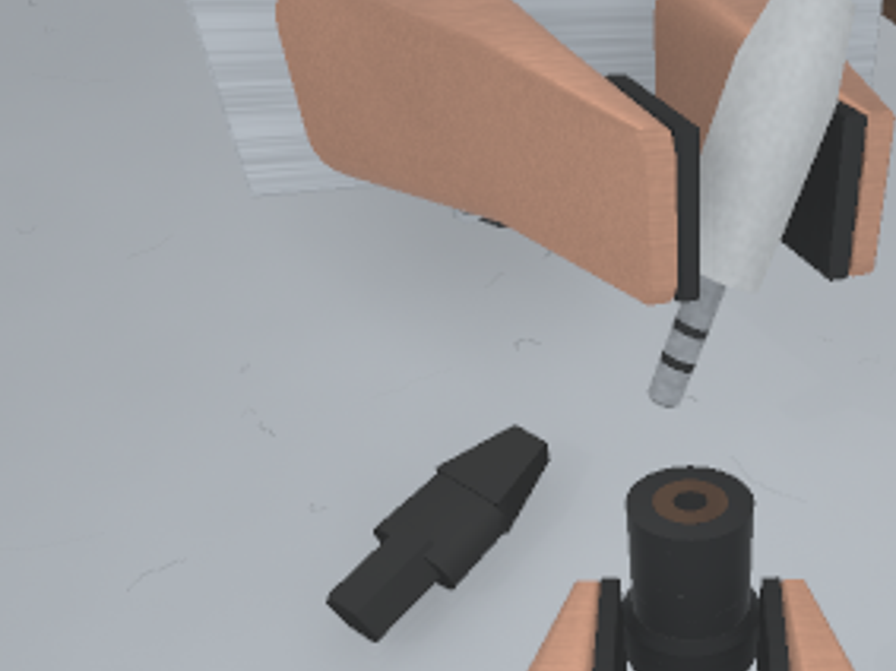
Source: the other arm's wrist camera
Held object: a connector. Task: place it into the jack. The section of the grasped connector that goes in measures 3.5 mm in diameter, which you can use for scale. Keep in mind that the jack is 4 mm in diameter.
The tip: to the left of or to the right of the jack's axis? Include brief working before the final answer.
Tip at (662, 402), jack at (690, 501)
Gap along the axis ≈ 13.4 mm
Pushed straight in, it lands at (665, 509)
Its miss has a component of 24.9 px to the left
Scale that way ≈ 8.8 px/mm
Offset = 24.9 / 8.8 = 2.8 mm
So: left

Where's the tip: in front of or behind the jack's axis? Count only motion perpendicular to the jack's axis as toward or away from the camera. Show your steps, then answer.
Tip at (662, 402), jack at (690, 501)
Gap along the axis ≈ 13.4 mm
Pushed straight in, it lands at (665, 509)
Its miss has a component of 8.2 px toward the viewer
Scale that way ≈ 5.1 px/mm
Offset = 8.2 / 5.1 = 1.6 mm
So: in front

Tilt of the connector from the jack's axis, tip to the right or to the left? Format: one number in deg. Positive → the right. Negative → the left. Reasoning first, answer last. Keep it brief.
Tip at (662, 402)
30 mm back along its center line: (782, 90)
If it were straight, that would be at (650, 62)
The difference has a component of 135.2 px to the right
At about 12.02 px/mm, that's 135.2 / 12.02 = 11.2 mm
Its rear end leans asin(11.2 / 30) = 22° that way, so its tip points to the left
So: -22

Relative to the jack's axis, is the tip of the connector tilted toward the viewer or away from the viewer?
toward

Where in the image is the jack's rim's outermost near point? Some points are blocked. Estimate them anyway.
(690, 511)

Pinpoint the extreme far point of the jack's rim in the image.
(689, 491)

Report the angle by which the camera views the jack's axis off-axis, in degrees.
55 degrees

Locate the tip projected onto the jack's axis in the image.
(689, 394)
